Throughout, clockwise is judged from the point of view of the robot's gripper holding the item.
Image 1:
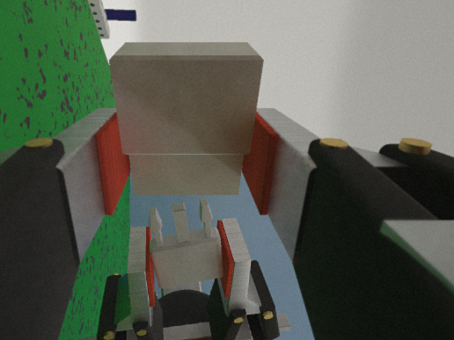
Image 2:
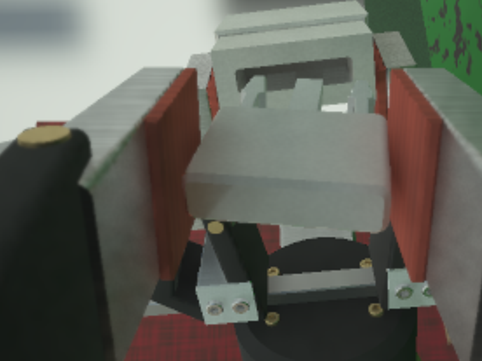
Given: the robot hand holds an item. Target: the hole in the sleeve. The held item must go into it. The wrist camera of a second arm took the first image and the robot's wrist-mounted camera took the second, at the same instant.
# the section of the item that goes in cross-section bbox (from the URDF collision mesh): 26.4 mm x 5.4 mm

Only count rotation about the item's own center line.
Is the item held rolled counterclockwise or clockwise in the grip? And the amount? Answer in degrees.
Counterclockwise, 1°
